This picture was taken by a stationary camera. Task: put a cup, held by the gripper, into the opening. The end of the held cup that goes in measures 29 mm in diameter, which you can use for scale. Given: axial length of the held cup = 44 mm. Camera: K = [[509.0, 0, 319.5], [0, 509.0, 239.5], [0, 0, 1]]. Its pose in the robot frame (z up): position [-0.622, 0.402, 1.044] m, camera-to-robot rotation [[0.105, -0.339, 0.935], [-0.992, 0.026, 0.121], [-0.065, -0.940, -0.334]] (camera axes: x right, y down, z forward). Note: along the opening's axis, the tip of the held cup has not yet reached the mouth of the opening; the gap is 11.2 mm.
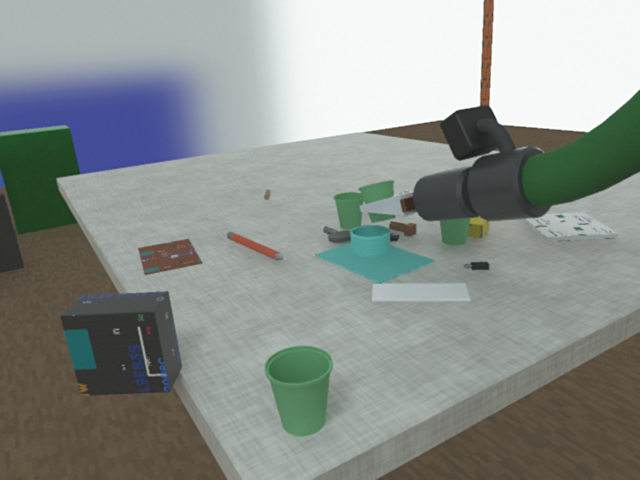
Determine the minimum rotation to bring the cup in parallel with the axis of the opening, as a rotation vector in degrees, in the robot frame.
[11, -18, 0]
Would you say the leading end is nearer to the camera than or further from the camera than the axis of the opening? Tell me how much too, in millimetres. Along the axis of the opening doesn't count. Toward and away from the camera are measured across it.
Unclear from this view: probably between 5.0 mm nearer and 11.0 mm further. A closer look or another angle would help.
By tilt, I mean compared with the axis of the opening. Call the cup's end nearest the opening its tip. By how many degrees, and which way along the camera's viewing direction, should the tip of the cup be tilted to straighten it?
18.4° away from the camera
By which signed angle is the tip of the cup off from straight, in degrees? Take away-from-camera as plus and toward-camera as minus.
-18.4°
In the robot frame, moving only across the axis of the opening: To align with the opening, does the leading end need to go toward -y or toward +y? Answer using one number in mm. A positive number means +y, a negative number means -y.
16.5
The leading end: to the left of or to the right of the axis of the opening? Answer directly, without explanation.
Right
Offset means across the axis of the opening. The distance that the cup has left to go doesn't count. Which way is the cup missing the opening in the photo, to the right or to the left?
It's missing it to the right.
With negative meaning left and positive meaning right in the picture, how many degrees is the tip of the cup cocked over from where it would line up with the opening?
10.2°
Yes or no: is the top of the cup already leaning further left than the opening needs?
yes
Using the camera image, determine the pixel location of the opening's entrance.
(370, 230)
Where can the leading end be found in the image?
(383, 220)
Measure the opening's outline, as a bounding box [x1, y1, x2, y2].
[352, 225, 388, 236]
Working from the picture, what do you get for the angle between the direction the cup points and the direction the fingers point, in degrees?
94.8
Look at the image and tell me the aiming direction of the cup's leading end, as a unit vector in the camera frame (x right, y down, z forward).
[0.21, 0.98, 0.00]
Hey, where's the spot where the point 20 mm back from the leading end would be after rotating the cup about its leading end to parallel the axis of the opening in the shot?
(383, 204)
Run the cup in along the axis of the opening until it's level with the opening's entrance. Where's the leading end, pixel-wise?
(383, 229)
